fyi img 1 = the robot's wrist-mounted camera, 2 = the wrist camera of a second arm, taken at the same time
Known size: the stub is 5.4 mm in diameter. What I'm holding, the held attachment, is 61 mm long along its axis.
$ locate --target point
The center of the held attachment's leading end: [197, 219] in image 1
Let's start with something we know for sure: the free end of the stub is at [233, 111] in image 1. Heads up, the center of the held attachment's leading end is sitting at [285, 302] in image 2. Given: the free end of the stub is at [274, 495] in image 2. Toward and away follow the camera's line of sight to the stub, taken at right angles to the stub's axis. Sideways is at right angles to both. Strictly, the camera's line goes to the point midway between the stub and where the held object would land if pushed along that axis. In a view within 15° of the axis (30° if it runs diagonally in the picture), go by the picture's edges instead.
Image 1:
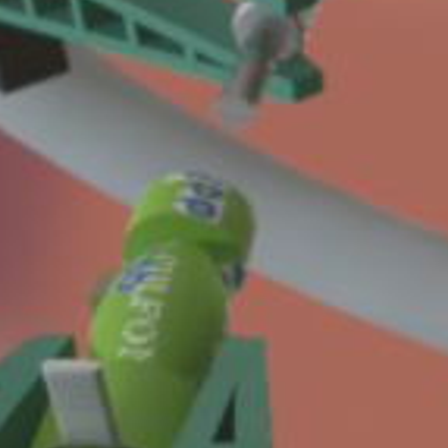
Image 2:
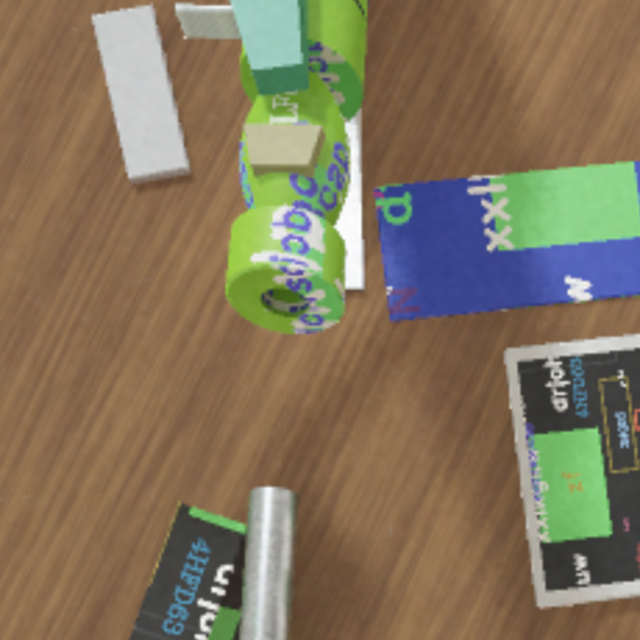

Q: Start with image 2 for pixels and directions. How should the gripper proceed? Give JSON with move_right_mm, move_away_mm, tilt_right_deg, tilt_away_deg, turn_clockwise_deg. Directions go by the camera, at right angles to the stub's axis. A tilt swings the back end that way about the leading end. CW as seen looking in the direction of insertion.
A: {"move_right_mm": 0.2, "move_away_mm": -2.0, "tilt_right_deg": 0, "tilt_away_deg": -4, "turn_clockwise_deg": 0}
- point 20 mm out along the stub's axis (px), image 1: [194, 198]
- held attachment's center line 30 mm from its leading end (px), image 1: [140, 400]
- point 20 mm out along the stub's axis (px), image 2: [285, 334]
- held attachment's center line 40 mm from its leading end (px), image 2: [305, 40]
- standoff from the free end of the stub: 25.2 mm
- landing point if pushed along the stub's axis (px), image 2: [272, 500]
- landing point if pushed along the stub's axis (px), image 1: [246, 107]

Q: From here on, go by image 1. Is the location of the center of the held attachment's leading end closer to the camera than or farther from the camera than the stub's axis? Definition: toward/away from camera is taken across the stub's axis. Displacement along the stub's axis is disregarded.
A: closer

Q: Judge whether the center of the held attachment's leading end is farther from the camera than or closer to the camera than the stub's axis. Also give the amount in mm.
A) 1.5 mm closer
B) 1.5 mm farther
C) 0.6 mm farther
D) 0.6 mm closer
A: A

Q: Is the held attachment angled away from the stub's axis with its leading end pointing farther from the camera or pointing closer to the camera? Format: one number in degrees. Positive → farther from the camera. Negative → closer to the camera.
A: +2

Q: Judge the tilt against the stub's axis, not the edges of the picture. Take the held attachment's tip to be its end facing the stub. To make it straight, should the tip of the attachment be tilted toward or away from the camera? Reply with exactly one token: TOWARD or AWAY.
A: TOWARD
